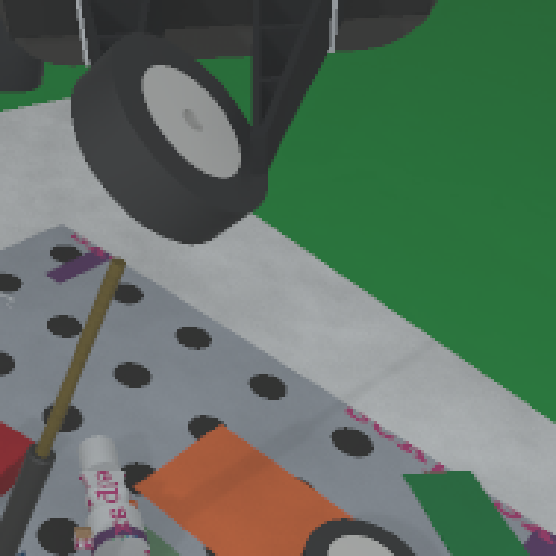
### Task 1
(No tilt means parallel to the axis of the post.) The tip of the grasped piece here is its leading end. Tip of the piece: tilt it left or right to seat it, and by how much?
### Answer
Right by 25°

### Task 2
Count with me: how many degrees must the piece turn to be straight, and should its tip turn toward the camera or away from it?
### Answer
10 degrees, toward the camera.

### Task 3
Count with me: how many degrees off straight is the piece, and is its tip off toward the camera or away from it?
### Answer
10 degrees, away from the camera.

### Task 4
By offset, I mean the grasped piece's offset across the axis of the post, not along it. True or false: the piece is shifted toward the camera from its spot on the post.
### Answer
True

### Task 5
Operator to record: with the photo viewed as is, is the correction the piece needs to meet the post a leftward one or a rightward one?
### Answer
Rightward

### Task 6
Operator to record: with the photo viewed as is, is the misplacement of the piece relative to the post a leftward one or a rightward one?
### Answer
Leftward

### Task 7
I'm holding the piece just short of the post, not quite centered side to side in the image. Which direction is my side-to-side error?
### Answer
Leftward.
